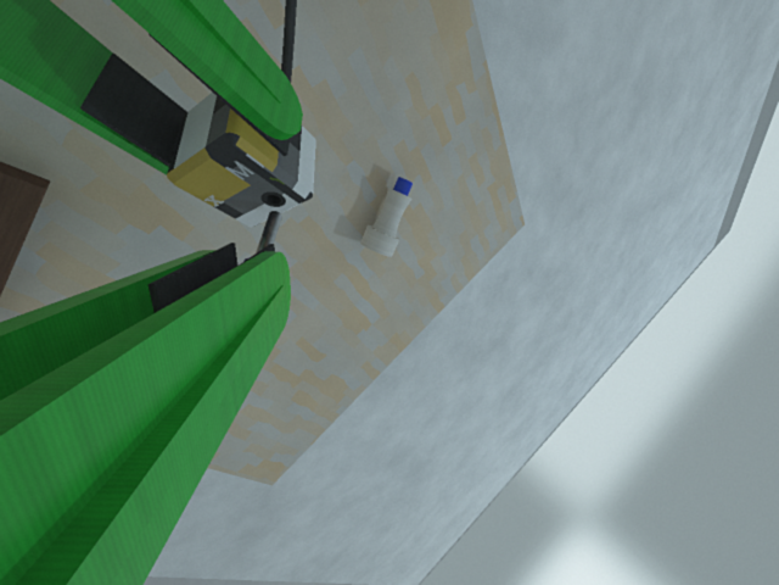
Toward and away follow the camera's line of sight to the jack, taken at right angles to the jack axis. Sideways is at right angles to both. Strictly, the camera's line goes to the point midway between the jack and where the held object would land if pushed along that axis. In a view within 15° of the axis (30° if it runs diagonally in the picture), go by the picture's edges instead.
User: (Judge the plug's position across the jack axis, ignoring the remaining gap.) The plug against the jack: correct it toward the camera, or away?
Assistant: toward the camera

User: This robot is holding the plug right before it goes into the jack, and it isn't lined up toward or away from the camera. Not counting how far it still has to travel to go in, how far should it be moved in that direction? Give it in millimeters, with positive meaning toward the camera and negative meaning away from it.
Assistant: +4 mm

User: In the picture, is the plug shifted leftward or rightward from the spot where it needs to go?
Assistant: It's shifted rightward.

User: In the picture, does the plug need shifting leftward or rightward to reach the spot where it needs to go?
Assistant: It needs shifting leftward.

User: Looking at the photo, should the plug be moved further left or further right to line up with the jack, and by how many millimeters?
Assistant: Further left, 1 mm

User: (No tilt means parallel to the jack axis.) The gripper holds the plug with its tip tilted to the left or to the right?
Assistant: The tip is tilted to the right.

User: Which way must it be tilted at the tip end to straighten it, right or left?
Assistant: left
